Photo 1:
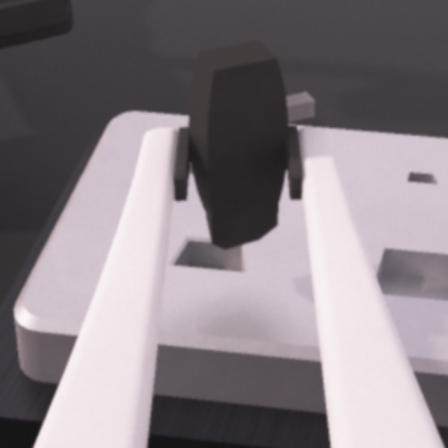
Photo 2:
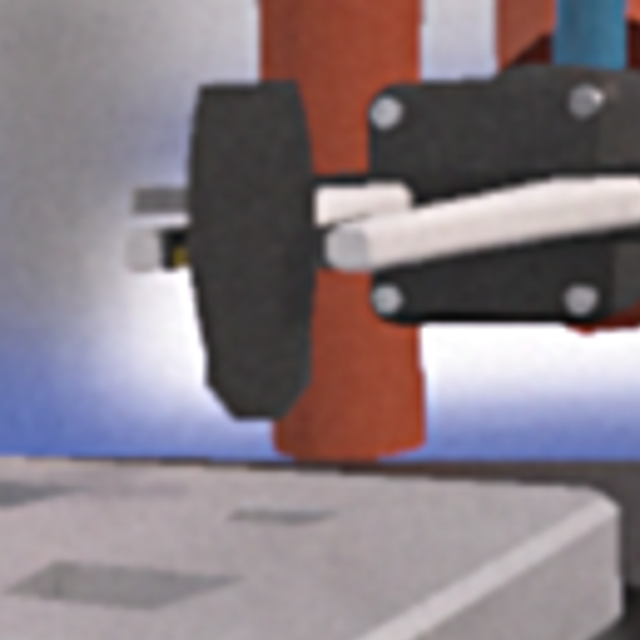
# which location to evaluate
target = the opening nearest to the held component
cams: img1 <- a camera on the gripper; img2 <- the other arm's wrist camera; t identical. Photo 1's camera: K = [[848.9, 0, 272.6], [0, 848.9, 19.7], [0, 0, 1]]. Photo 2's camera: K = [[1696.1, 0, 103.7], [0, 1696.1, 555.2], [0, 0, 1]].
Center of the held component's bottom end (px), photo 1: (238, 239)
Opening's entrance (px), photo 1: (212, 253)
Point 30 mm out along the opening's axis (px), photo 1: (214, 130)
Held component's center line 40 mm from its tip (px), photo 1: (237, 58)
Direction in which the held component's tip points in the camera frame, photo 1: [-0.02, 0.90, 0.43]
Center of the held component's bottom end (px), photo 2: (257, 419)
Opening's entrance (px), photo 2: (276, 513)
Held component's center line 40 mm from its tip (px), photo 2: (249, 89)
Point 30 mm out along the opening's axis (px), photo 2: (261, 264)
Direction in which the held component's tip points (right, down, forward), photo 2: [0.05, 0.97, 0.23]
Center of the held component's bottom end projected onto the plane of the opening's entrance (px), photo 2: (262, 498)
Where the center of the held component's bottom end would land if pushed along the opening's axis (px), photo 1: (237, 279)

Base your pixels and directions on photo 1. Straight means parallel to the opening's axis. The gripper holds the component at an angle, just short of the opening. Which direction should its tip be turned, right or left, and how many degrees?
Left, 1.6 degrees

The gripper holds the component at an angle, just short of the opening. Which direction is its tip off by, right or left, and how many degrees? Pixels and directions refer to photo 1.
Right, 1.6 degrees

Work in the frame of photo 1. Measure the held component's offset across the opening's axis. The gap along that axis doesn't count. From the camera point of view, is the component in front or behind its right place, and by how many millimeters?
In front, 8 mm

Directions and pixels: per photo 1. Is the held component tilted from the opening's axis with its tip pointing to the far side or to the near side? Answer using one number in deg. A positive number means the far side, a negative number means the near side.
1.1

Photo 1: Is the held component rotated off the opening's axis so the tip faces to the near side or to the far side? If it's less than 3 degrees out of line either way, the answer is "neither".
neither

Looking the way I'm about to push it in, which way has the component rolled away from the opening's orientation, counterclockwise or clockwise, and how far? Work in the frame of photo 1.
Counterclockwise, 29.5°.

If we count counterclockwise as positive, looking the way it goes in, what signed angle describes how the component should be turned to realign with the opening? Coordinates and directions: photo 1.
-29.5°

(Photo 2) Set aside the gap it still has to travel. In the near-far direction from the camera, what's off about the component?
It's too far from the camera.

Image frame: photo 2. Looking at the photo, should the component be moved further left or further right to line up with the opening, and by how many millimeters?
Further right, 2 mm

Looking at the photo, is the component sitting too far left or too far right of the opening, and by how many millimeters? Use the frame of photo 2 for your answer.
Too far left, 2 mm
